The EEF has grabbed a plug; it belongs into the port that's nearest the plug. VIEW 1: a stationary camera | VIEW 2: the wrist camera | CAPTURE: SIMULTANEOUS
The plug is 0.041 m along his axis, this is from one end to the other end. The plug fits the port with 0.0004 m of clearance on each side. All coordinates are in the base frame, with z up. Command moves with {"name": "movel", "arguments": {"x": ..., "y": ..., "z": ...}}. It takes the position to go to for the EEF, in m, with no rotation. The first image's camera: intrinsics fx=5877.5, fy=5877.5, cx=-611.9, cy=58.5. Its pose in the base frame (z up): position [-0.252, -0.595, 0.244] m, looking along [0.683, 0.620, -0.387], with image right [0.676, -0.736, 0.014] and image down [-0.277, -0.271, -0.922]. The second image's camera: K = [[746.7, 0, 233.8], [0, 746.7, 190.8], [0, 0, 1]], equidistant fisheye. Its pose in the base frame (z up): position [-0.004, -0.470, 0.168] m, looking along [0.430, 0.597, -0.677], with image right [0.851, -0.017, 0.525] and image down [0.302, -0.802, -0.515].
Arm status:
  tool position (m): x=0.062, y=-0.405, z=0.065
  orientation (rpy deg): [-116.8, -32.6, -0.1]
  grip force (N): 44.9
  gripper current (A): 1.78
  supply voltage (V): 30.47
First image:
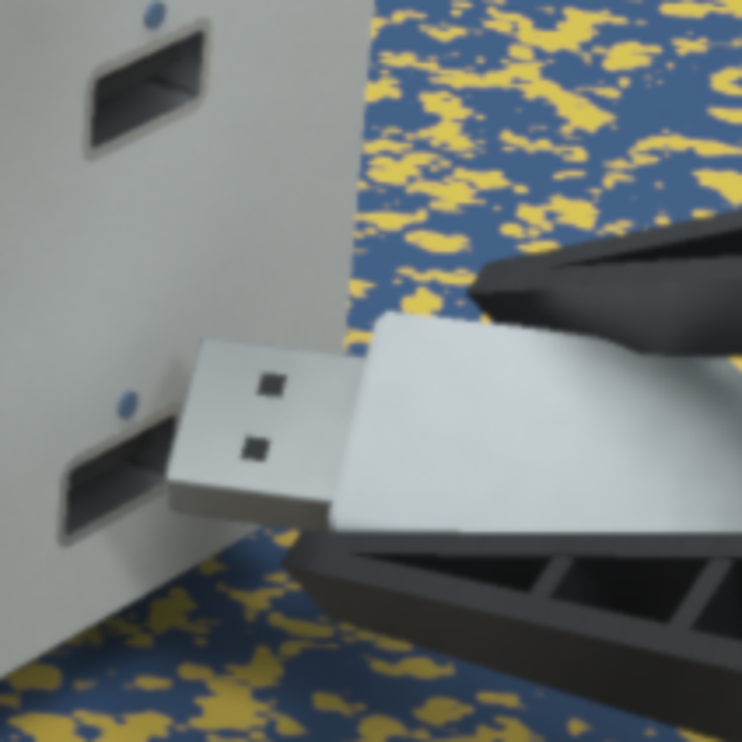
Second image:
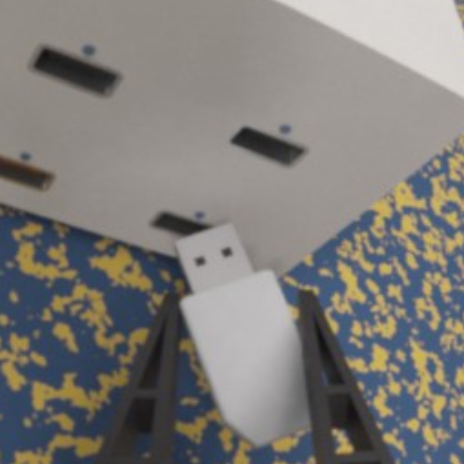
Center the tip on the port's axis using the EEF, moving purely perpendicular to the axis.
{"name": "movel", "arguments": {"x": 0.061, "y": -0.405, "z": 0.060}}
